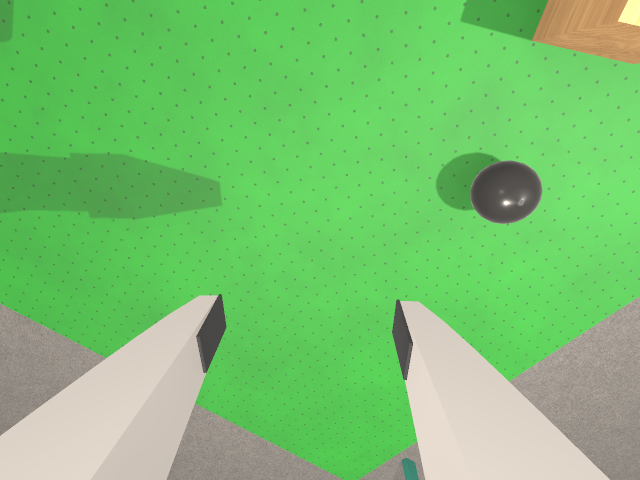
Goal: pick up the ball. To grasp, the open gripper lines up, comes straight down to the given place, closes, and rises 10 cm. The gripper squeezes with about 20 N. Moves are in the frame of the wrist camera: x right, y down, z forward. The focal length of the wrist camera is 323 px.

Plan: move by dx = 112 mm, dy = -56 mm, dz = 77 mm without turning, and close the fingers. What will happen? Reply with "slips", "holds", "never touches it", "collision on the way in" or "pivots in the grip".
holds

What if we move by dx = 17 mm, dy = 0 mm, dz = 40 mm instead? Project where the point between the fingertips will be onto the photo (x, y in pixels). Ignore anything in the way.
(347, 293)

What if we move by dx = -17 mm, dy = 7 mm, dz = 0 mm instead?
(258, 334)
